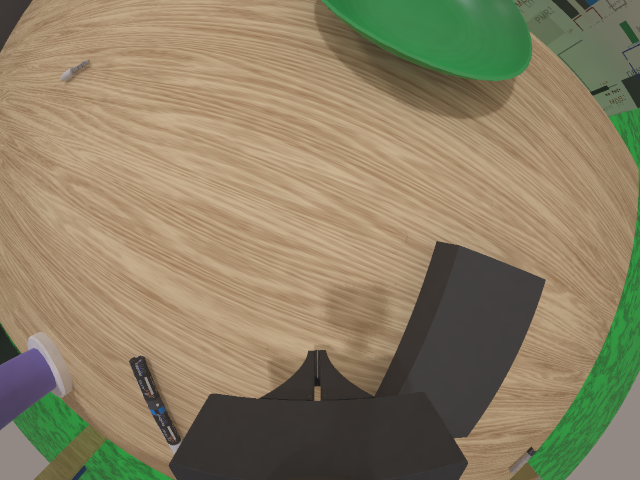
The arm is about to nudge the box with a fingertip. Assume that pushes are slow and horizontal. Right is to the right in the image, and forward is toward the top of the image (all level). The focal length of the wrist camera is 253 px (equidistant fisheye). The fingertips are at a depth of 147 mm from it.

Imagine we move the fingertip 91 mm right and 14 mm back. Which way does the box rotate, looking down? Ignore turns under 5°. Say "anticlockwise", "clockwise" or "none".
none

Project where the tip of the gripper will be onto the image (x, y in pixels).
(446, 361)

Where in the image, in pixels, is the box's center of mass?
(460, 355)

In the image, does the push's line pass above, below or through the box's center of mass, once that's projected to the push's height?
Through it

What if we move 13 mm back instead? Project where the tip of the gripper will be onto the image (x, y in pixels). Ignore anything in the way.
(317, 371)

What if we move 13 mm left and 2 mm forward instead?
(295, 351)

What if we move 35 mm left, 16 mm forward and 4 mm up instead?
(259, 333)
